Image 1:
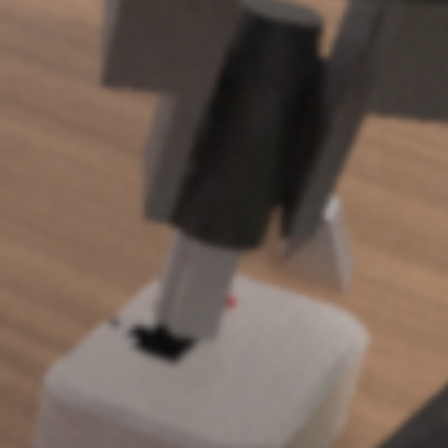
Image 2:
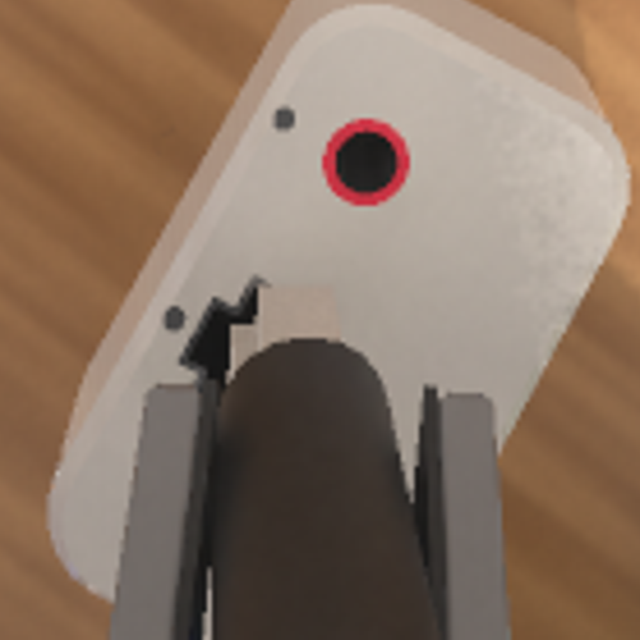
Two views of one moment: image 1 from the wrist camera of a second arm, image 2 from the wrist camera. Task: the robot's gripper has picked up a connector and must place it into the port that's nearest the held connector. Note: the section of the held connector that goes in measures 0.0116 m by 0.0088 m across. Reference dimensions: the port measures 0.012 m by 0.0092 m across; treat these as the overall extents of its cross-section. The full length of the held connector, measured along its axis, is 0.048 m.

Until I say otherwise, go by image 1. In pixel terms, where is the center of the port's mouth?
[166, 341]
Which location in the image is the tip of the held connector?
[188, 323]
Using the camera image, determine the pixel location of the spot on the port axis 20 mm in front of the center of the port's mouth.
[194, 217]
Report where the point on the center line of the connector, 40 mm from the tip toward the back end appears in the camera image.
[265, 62]
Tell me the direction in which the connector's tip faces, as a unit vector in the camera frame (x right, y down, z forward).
[-0.18, 0.87, 0.46]
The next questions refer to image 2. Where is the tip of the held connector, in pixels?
[292, 352]
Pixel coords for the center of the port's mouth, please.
[257, 361]
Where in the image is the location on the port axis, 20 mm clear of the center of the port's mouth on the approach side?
[246, 516]
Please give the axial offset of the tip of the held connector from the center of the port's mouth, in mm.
2.4 mm
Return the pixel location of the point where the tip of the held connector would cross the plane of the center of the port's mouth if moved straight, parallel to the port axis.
[292, 337]
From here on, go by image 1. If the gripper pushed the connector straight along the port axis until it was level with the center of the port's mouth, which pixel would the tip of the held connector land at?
[185, 337]
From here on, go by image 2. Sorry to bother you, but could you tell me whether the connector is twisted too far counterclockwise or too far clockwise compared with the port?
Counterclockwise
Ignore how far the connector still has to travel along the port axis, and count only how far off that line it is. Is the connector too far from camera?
No
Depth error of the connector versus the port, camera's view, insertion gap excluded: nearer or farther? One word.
nearer
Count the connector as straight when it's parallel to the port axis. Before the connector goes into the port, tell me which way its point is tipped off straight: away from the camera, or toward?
Away
